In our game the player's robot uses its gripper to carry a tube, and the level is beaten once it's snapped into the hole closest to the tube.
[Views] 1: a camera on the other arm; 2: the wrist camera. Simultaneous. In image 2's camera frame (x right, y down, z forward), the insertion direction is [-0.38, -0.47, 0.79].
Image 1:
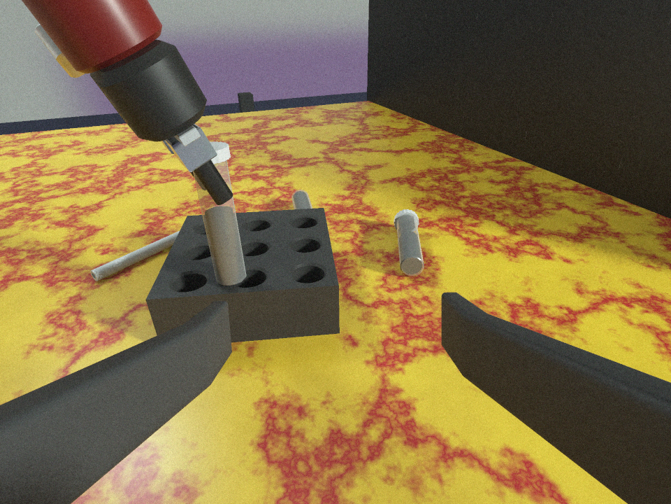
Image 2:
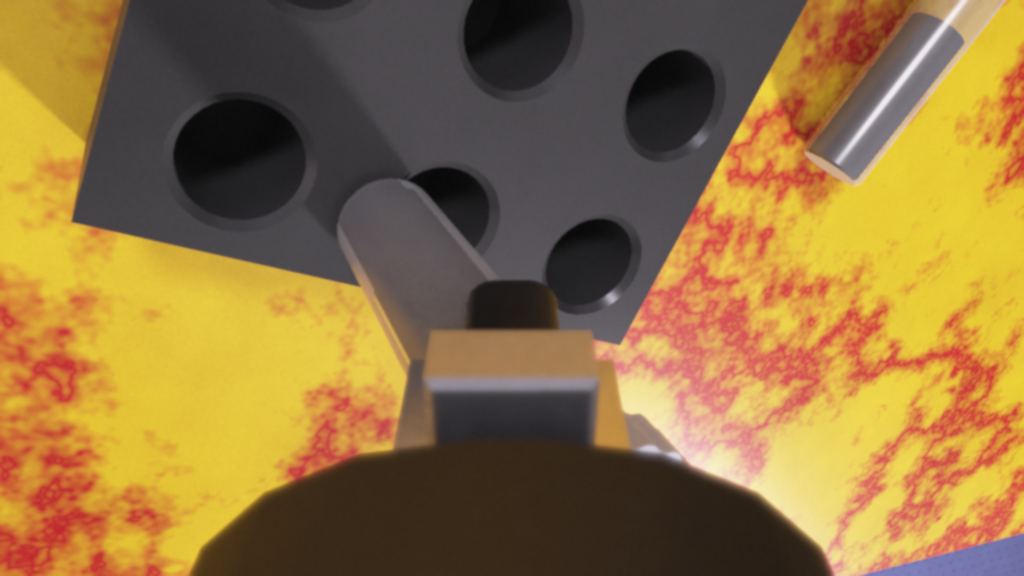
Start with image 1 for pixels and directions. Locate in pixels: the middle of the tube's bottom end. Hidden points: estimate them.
[231, 278]
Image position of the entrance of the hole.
[249, 276]
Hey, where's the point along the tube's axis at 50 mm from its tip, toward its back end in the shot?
[220, 220]
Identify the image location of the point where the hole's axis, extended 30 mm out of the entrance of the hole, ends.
[244, 244]
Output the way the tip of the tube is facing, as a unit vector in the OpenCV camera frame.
[0.04, 0.88, 0.48]
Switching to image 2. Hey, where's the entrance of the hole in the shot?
[441, 222]
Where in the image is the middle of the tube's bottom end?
[387, 225]
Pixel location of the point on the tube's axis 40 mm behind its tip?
[439, 303]
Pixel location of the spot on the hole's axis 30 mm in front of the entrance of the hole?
[485, 279]
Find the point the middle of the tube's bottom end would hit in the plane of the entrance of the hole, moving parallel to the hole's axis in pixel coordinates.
[384, 221]
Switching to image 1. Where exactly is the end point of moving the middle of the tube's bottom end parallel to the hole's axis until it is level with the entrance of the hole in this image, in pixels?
[231, 280]
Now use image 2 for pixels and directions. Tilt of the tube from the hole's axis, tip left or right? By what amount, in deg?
0°
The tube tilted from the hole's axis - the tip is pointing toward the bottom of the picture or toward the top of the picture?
Down
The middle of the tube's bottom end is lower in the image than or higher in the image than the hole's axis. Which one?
Higher
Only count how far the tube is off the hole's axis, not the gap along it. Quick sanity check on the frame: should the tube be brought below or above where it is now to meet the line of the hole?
Below
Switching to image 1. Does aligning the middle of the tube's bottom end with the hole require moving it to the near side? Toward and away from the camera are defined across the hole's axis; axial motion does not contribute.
No
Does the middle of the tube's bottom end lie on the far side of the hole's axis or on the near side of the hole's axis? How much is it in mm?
Near side, 1.2 mm
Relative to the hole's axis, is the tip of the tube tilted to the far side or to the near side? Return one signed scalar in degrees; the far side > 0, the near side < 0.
-2
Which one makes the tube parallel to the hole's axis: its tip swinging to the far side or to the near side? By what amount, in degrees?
Far side, 2°
